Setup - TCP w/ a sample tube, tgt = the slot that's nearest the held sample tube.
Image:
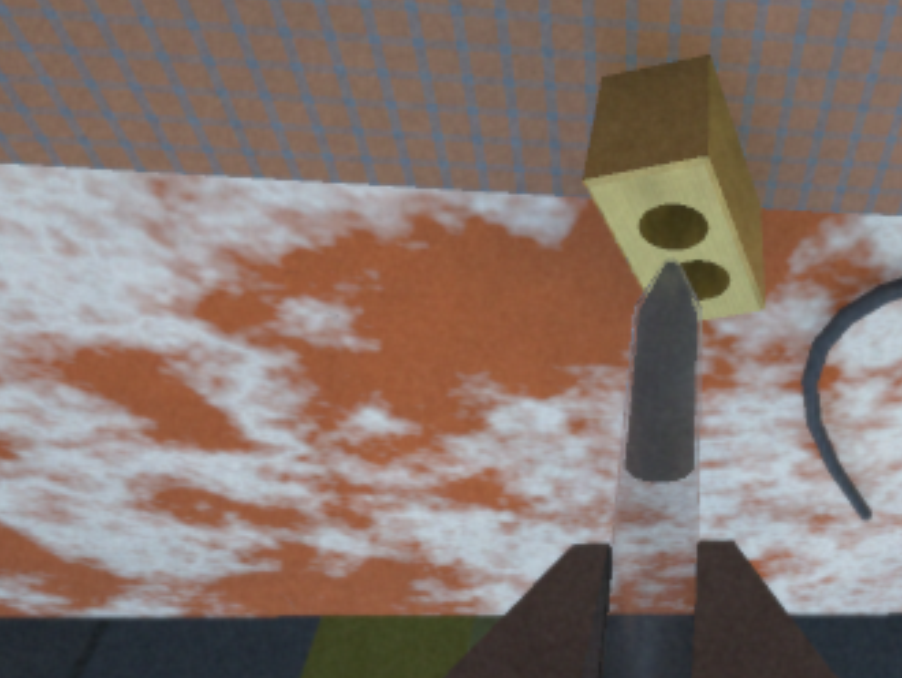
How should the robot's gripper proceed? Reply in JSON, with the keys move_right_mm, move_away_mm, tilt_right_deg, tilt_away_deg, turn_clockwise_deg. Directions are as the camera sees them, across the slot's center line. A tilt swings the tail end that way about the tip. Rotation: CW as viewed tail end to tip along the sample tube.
{"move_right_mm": 0.1, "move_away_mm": -0.3, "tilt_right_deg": 0, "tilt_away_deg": 0, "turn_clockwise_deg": 0}
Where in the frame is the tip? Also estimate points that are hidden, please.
(671, 263)
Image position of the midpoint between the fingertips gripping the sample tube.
(654, 551)
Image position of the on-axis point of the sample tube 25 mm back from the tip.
(664, 371)
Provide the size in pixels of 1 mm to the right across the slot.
4.6
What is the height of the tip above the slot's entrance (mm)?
10
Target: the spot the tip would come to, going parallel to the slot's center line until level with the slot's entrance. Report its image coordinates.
(673, 228)
